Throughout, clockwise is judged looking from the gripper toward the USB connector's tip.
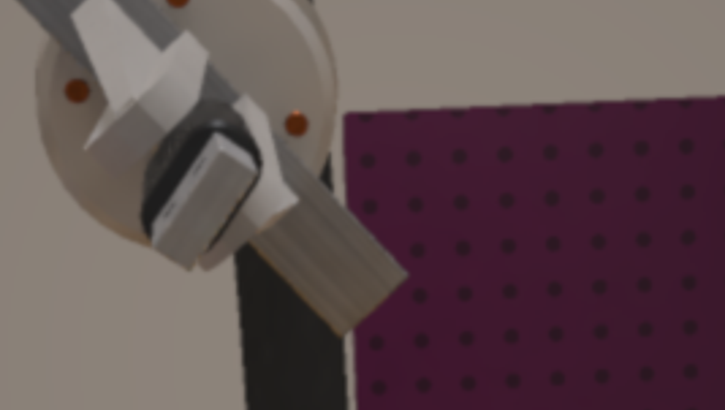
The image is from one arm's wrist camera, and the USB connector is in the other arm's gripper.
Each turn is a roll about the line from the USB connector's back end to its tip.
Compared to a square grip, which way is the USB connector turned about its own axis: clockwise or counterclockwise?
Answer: clockwise
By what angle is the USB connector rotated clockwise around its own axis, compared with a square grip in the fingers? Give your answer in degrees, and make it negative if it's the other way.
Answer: 12
